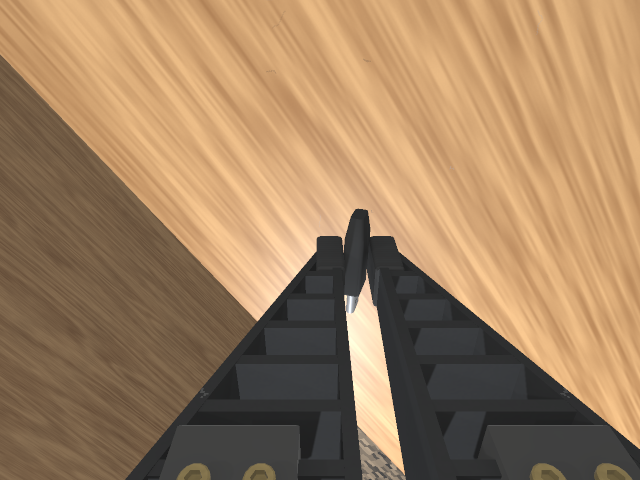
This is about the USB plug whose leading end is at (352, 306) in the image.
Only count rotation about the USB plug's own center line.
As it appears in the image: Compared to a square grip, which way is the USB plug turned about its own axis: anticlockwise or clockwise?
clockwise
